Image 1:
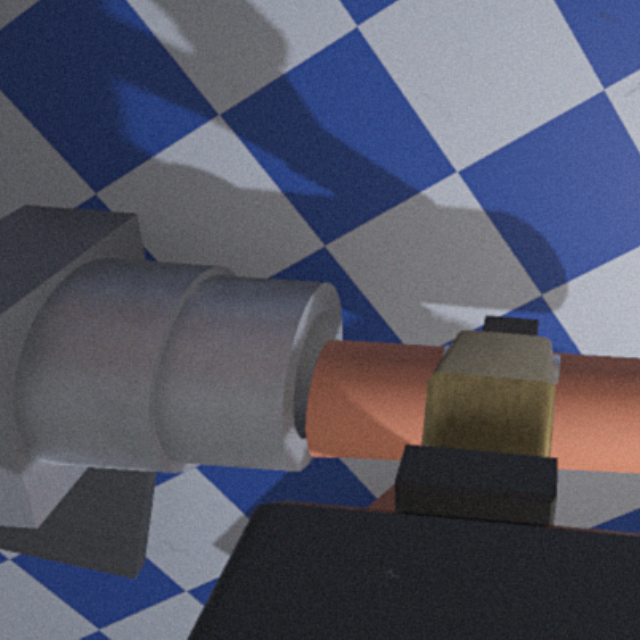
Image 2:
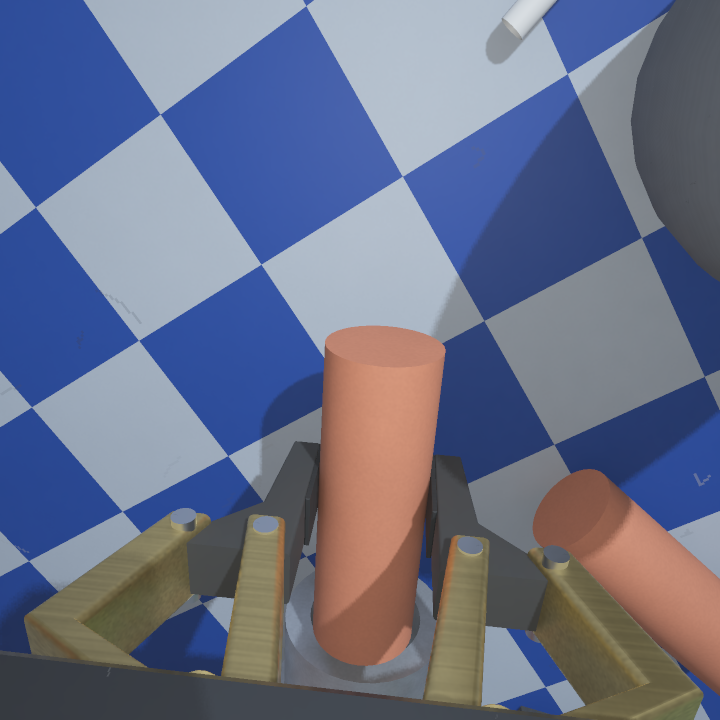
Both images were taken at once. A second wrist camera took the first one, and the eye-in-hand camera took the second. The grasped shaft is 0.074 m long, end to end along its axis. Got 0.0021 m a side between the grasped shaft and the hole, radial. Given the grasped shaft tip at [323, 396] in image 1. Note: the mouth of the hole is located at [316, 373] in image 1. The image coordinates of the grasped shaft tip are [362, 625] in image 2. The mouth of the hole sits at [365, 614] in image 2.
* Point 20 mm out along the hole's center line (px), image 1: [402, 379]
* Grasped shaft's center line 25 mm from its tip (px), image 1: [437, 402]
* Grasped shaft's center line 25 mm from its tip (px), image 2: [369, 542]
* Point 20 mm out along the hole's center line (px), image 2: [370, 553]
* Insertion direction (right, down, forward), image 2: [-0.06, 0.92, 0.39]
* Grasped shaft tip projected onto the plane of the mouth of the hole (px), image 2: [361, 637]
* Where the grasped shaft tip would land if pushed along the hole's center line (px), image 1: [304, 395]
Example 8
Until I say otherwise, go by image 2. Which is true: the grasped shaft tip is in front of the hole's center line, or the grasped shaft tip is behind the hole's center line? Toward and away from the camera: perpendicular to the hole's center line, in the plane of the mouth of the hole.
In front
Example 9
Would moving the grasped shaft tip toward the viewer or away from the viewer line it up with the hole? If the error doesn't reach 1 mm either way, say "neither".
Away
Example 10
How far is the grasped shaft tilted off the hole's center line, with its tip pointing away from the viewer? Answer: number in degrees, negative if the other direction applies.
-1
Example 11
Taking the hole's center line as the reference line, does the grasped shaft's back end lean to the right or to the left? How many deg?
0 degrees
